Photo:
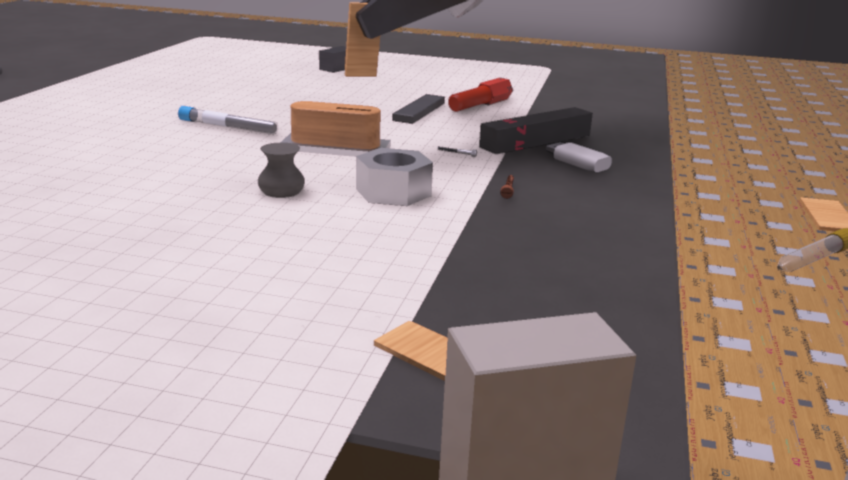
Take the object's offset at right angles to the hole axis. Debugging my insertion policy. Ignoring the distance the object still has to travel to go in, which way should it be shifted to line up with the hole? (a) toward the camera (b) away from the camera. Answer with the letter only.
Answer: b
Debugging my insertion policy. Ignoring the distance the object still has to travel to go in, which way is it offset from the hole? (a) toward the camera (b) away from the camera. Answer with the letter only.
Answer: a
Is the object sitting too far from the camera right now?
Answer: No
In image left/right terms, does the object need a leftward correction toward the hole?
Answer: Yes
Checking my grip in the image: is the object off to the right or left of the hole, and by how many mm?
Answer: Right, 4.4 mm
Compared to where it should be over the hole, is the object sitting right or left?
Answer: right
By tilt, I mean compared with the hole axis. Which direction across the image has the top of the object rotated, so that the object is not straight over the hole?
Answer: Right
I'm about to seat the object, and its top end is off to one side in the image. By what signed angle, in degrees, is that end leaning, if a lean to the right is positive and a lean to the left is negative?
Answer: 4°
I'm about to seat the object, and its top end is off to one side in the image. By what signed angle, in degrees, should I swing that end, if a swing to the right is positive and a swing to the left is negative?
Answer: -4°
